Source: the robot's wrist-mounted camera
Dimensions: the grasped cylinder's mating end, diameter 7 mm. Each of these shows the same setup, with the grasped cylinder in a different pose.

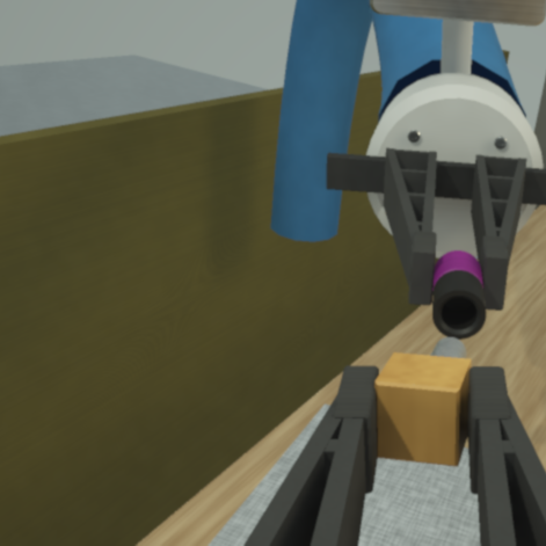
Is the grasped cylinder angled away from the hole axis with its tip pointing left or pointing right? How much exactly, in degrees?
Right, 10°
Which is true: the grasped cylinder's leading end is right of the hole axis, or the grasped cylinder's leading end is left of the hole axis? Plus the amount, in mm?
Left, 2 mm
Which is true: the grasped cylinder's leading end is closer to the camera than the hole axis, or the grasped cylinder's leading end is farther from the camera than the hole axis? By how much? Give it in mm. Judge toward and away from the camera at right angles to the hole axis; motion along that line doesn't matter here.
0 mm
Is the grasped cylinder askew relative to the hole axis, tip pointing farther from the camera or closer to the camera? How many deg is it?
Farther, 6°
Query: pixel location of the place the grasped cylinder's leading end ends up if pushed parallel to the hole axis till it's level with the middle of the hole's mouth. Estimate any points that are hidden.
x=450, y=314
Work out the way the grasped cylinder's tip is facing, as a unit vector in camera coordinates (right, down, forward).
[0.19, -0.26, 0.95]

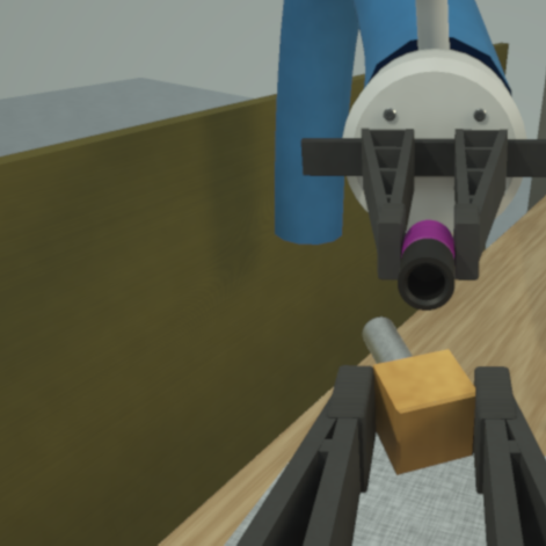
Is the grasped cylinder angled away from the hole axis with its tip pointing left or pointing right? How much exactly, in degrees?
Left, 23°
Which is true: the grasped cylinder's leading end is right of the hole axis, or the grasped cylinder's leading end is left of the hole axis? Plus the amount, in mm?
Left, 9 mm
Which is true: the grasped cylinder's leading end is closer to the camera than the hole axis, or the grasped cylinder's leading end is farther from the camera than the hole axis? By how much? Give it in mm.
Farther, 6 mm
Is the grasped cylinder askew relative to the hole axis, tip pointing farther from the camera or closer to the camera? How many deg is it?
Closer, 6°
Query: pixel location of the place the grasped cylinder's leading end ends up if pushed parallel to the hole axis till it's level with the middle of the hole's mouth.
x=382, y=305
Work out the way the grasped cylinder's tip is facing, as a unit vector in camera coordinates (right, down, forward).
[-0.37, -0.46, 0.81]

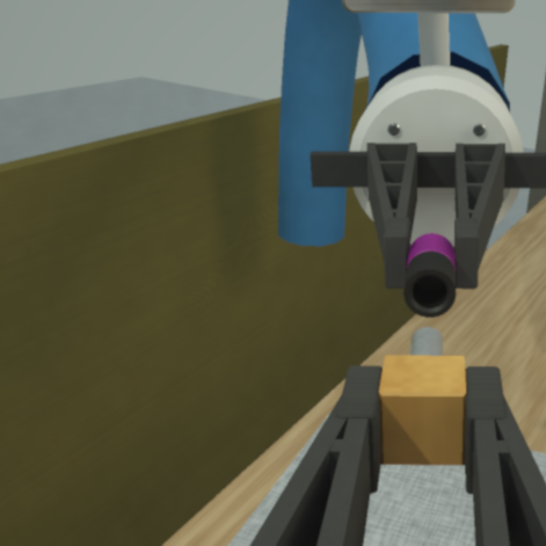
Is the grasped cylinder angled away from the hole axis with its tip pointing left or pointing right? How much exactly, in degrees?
0°
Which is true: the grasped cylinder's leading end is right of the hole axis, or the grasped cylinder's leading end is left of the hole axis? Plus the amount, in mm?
0 mm
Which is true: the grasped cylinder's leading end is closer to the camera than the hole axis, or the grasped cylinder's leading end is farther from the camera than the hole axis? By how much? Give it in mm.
0 mm
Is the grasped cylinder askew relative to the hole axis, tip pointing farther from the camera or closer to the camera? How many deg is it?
0°
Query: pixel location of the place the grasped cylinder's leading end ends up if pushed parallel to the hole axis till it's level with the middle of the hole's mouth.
x=429, y=293
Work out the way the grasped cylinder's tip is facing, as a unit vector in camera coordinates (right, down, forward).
[0.01, -0.36, 0.93]

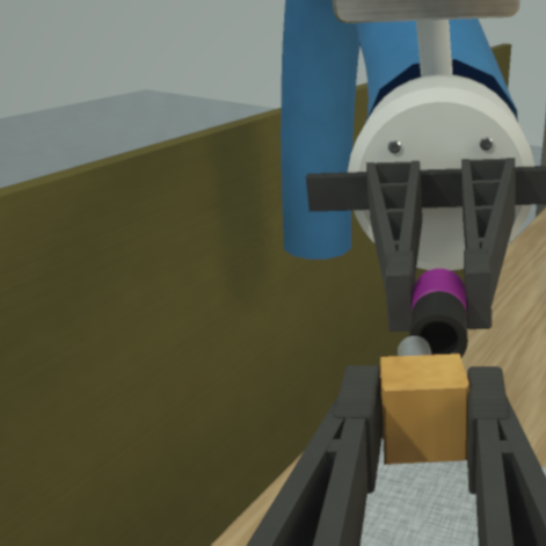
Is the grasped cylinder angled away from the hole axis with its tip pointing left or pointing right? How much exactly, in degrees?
Left, 6°
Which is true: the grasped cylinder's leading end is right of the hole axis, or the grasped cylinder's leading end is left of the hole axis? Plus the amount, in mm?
Left, 5 mm
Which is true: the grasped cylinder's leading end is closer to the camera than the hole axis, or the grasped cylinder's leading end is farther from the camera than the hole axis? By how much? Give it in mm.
Farther, 1 mm
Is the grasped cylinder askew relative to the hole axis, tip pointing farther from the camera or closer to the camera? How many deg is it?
Farther, 6°
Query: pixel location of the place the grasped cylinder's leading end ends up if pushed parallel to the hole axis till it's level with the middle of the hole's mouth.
x=414, y=344
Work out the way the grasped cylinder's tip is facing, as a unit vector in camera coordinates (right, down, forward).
[-0.10, -0.27, 0.96]

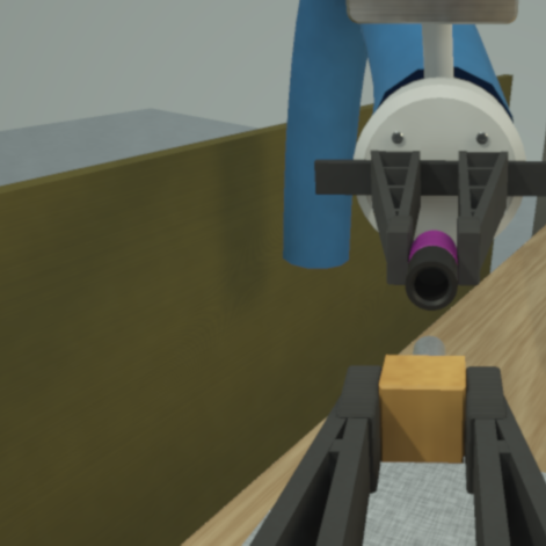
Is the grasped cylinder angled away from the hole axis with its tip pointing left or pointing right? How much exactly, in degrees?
Right, 1°
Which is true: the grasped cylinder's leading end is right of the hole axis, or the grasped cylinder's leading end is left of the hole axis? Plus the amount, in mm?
Right, 1 mm
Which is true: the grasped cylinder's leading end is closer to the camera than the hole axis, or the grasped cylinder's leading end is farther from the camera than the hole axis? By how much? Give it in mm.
Farther, 5 mm
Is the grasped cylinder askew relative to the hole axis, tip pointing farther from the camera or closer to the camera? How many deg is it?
Farther, 3°
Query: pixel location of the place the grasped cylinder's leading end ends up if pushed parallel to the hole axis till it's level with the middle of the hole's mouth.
x=432, y=306
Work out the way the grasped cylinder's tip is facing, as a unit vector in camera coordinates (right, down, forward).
[0.02, -0.27, 0.96]

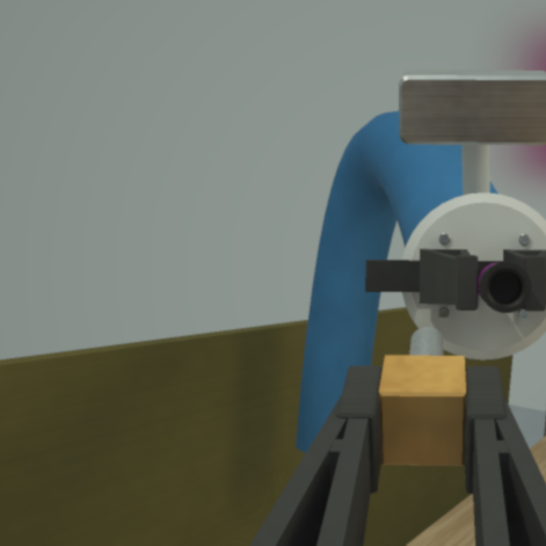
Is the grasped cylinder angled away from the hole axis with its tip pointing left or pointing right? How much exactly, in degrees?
0°
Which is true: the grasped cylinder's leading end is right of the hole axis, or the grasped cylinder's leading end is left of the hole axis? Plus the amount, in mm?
Left, 19 mm
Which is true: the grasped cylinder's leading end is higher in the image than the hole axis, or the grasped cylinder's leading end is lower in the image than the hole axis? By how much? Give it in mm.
Lower, 10 mm
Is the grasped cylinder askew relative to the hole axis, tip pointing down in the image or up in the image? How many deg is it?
Up, 21°
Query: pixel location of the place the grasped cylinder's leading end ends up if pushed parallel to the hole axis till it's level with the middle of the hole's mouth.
x=431, y=328
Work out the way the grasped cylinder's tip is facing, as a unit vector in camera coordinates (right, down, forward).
[0.01, -0.36, 0.93]

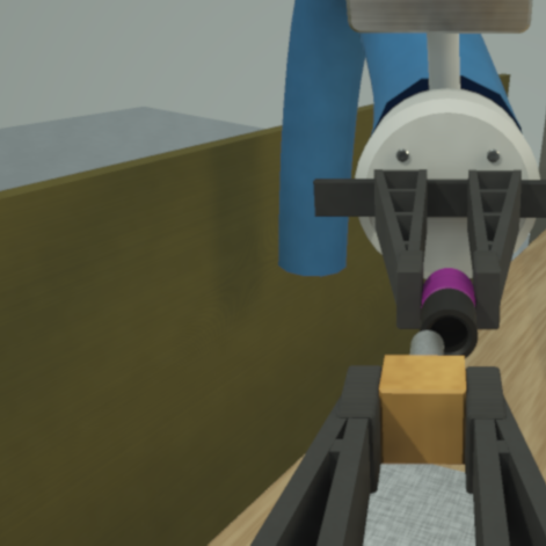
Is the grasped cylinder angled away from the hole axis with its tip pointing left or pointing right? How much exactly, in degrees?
0°
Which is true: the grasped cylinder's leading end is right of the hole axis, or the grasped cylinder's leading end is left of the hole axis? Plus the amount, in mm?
Left, 5 mm
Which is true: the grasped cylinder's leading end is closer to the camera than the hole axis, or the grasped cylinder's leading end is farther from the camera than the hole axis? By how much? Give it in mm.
0 mm
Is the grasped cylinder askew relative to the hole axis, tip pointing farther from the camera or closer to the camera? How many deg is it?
0°
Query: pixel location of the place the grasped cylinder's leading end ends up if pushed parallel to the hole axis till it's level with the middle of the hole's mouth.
x=427, y=337
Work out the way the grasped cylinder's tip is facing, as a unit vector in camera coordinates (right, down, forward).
[0.01, -0.32, 0.95]

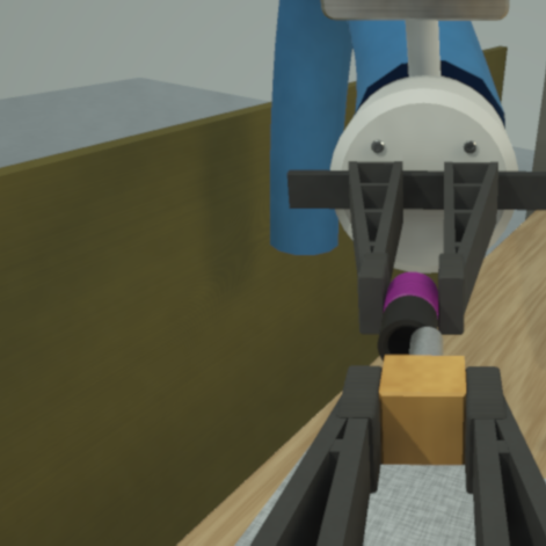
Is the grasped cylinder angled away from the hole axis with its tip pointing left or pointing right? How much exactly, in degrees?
0°
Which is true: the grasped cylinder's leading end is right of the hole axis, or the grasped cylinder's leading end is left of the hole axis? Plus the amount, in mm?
Right, 4 mm
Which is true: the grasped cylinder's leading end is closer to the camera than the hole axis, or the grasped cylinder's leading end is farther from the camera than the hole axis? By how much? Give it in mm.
Closer, 2 mm
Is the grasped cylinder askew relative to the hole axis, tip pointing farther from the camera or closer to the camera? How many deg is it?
0°
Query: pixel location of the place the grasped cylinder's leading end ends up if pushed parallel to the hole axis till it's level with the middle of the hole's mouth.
x=427, y=339
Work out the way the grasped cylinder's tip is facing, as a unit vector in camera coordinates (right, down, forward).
[0.01, -0.36, 0.93]
